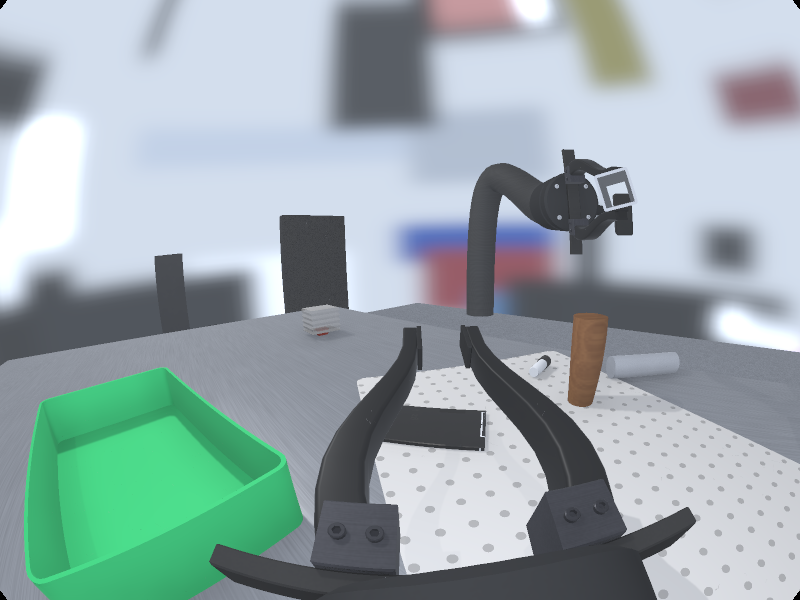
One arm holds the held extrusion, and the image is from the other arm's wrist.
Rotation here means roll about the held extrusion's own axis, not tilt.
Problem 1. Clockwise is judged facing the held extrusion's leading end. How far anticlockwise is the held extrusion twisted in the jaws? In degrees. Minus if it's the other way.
13.3
